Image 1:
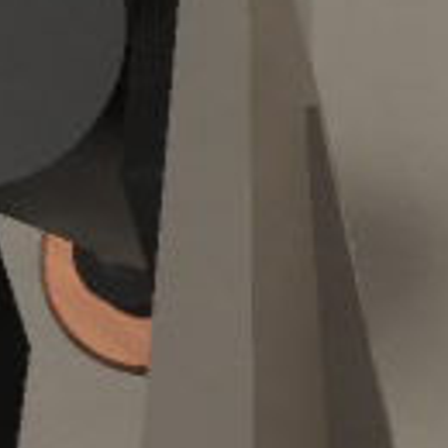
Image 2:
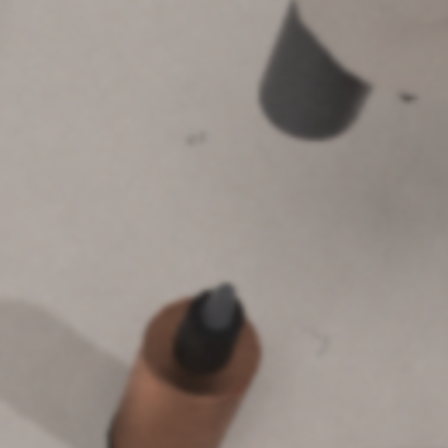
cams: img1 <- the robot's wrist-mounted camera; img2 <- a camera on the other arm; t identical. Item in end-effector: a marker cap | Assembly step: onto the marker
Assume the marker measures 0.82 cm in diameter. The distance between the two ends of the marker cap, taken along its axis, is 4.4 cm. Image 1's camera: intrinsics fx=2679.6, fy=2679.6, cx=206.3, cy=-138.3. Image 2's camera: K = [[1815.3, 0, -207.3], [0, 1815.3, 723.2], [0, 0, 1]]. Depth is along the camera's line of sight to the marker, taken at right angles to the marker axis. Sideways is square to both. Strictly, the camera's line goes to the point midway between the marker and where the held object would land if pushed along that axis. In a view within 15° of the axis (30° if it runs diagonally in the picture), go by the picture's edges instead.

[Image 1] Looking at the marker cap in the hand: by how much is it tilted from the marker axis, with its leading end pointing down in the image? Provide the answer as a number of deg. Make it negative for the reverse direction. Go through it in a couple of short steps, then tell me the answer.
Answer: Leading end at [164, 159]
30 mm back along its center line: [47, 81]
If it were straight, that would be at [47, 81]
The difference has a component of 0.0 px down in the image
At about 24.0 px/mm, that's 0.0 / 24.0 = 0.0 mm
Its rear end leans asin(0.0 / 30) = 0° that way
Answer: 0

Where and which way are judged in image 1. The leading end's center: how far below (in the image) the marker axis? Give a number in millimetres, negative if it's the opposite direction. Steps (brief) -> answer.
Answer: Leading end at [164, 159], marker at [111, 242]
Gap along the axis ≈ 28.5 mm
Pushed straight on, it lands at [238, 208]
Its miss has a component of 31.6 px up in the image
Scale that way ≈ 16.05 px/mm
Offset = 31.6 / 16.05 = 2.0 mm
Answer: -2.0
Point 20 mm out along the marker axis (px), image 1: [46, 213]
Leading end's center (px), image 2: [310, 97]
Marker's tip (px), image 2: [226, 291]
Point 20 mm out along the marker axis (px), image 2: [265, 201]
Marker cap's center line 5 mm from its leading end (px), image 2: [322, 68]
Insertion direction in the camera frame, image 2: [0.01, 0.28, 0.96]
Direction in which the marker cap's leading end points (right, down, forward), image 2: [0.01, 0.28, 0.96]
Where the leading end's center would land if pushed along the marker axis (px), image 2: [250, 237]
